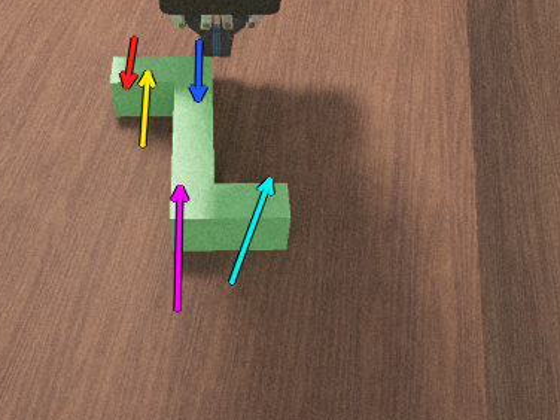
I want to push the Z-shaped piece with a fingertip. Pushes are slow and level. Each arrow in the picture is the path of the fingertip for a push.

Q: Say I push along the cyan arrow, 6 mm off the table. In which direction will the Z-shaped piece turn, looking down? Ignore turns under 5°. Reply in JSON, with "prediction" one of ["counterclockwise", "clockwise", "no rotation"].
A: {"prediction": "counterclockwise"}
